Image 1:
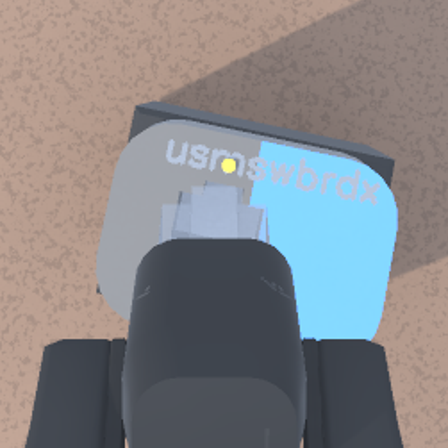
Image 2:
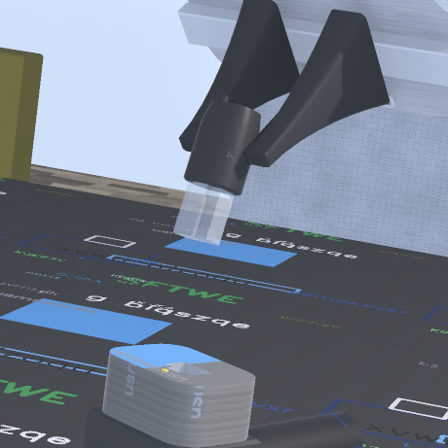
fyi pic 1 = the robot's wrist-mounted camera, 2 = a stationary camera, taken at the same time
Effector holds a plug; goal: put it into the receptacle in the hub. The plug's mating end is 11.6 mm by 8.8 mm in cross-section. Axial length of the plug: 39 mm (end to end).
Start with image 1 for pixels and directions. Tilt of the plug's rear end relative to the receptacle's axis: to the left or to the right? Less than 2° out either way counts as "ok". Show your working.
Tip at (214, 231)
30 mm back along its center line: (214, 381)
If it were straight, that would be at (206, 274)
The difference has a component of 7.5 px to the right
At about 11.38 px/mm, that's 7.5 / 11.38 = 0.7 mm
Its rear end leans asin(0.7 / 30) = 1° that way, so its tip points to the left
So: ok
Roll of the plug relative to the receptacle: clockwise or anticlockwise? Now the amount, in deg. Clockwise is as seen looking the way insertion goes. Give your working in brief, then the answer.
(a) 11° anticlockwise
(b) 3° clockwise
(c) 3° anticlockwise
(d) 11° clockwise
Across its tip, its midline runs from (162, 231) to (265, 231)
Matched to the receptacle, that would run from (163, 221) to (264, 241)
So it's rolled about 11° anticlockwise
So: a
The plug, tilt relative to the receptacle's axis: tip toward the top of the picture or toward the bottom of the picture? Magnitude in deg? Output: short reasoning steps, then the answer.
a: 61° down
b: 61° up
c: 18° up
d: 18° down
Tip at (214, 231)
30 mm back along its center line: (214, 381)
If it were straight, that would be at (206, 274)
The difference has a component of 110.1 px toward the bottom of the picture
At about 11.83 px/mm, that's 110.1 / 11.83 = 9.3 mm
Its rear end leans asin(9.3 / 30) = 18° that way, so its tip points toward the top of the picture
So: c
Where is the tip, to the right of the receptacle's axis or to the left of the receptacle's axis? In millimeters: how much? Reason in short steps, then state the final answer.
Tip at (214, 231), receptacle at (216, 226)
Gap along the axis ≈ 37.6 mm
Pushed straight in, it lands at (220, 198)
Its miss has a component of 3.4 px to the right
Scale that way ≈ 6.98 px/mm
Offset = 3.4 / 6.98 = 0.5 mm
So: 0.5 mm right
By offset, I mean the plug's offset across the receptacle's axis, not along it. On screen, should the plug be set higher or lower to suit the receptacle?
lower
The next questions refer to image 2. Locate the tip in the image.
(195, 239)
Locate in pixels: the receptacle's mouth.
(188, 368)
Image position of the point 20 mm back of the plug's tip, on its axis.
(217, 170)
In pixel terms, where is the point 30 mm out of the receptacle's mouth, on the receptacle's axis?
(202, 264)
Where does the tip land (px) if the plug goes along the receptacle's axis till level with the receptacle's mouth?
(178, 370)
